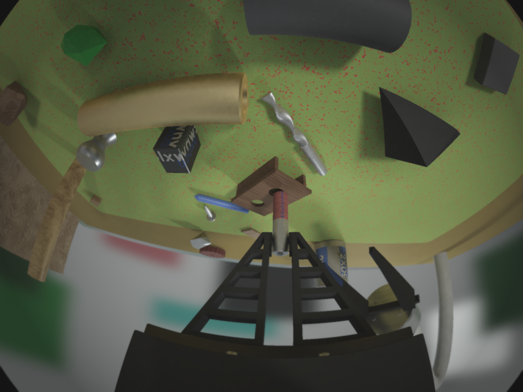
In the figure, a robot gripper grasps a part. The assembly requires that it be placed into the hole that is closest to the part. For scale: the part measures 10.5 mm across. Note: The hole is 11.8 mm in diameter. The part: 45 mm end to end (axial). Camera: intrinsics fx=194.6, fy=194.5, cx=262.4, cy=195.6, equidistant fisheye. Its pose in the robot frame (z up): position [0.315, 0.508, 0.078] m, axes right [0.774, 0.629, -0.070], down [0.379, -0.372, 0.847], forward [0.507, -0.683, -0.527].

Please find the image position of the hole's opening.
(276, 192)

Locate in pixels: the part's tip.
(280, 195)

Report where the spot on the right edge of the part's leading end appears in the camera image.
(287, 195)

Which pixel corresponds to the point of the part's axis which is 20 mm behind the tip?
(280, 219)

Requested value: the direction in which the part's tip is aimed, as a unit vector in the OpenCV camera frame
[0.04, -0.83, 0.56]

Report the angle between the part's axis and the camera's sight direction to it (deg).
56 degrees

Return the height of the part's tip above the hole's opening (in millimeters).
4 mm

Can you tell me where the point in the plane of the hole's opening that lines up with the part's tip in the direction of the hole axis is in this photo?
(280, 190)

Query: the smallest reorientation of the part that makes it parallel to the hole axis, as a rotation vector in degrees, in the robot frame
[3, 0, 0]

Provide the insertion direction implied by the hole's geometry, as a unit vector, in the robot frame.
[0.00, 0.00, -1.00]

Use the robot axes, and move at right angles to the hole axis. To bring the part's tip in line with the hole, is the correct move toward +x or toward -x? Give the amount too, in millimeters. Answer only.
0 mm

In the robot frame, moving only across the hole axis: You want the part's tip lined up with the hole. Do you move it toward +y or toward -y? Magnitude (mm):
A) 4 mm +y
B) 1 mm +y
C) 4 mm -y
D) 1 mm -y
C

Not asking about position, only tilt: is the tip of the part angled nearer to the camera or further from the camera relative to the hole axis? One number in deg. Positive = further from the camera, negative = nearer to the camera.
2

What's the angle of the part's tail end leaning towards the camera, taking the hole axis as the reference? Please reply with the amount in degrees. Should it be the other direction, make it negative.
2

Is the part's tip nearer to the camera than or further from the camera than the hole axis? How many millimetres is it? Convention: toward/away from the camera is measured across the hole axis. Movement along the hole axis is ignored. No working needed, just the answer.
Nearer, 3 mm

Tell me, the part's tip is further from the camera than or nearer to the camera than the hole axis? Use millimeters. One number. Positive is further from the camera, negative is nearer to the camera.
-3
